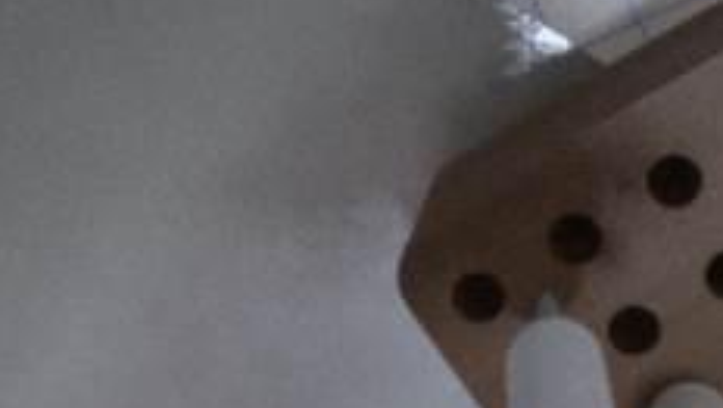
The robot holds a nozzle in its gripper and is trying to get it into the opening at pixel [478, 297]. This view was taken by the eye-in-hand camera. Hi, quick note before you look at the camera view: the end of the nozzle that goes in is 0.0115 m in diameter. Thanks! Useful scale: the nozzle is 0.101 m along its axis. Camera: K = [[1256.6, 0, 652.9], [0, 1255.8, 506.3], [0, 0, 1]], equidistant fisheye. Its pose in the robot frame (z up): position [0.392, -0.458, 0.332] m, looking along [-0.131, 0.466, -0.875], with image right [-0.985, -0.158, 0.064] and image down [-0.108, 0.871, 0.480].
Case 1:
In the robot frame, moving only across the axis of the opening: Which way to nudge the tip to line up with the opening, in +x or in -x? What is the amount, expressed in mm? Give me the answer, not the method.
+x, 14.8 mm
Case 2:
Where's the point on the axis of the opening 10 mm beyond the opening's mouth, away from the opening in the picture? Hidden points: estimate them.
(475, 313)
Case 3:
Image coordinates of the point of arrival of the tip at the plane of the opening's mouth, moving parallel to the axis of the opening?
(546, 295)
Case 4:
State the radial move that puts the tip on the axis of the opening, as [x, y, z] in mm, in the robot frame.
[14.8, 2.3, 0.0]
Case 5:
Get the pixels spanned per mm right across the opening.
4.5
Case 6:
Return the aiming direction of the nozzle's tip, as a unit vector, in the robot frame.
[0.05, 0.02, -1.00]
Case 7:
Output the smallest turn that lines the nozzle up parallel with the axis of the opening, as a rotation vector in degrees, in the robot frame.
[-1, 3, 0]
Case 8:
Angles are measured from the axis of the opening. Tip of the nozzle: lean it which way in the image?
Right
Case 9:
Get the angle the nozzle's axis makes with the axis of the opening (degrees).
3.0 degrees
